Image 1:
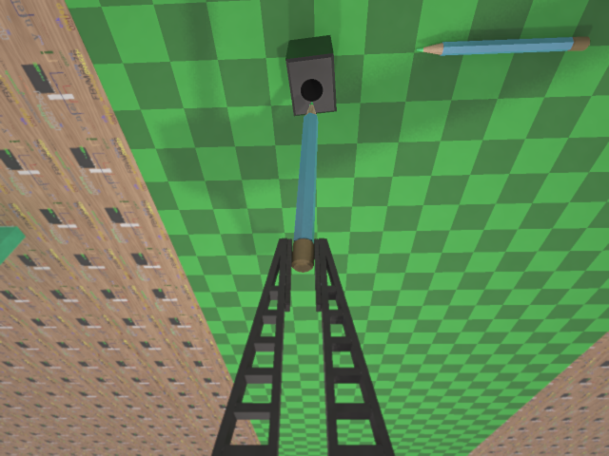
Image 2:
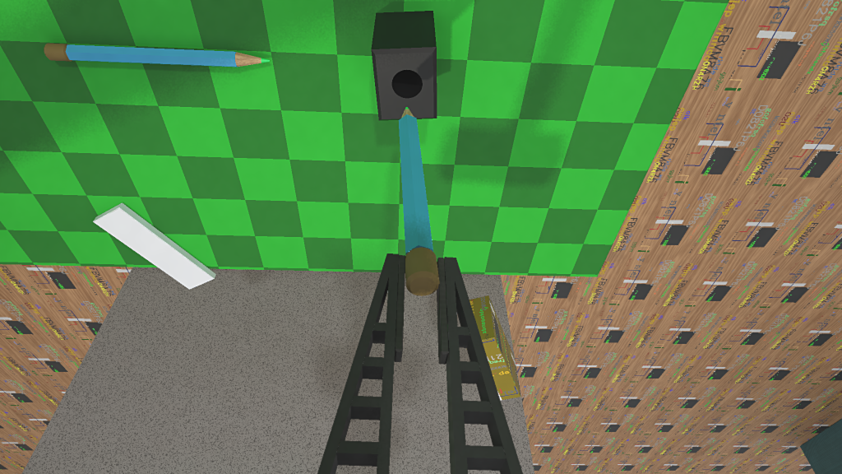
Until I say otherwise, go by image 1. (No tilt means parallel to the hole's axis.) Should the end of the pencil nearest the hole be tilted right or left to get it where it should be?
left
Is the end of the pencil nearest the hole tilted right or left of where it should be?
right
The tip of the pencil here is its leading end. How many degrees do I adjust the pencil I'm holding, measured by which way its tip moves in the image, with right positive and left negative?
-2.0°
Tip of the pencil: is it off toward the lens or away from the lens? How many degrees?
Toward the lens, 8.2°
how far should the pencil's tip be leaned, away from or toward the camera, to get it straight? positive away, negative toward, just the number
+8.2°
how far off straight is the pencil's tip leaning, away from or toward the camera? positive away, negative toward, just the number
-8.2°
